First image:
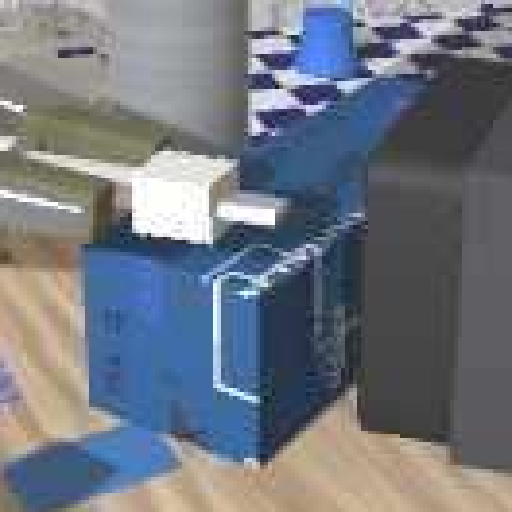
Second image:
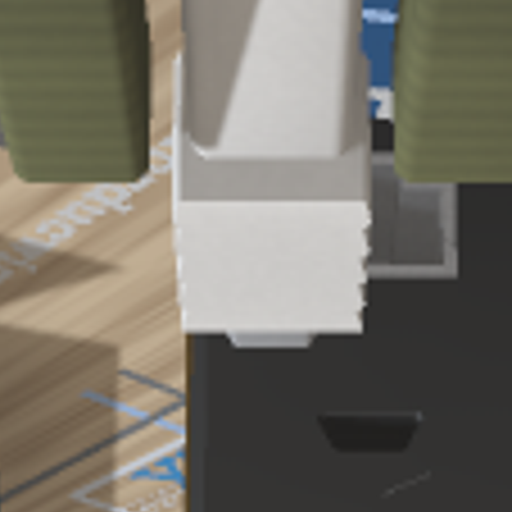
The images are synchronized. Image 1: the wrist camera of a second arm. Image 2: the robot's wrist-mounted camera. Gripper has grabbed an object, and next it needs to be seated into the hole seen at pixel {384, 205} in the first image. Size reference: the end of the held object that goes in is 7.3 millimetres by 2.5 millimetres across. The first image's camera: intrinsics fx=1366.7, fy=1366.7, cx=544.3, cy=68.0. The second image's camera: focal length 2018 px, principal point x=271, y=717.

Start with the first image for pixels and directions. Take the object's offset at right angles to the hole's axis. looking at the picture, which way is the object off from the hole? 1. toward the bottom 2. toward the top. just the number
1
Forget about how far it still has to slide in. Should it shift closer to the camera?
No
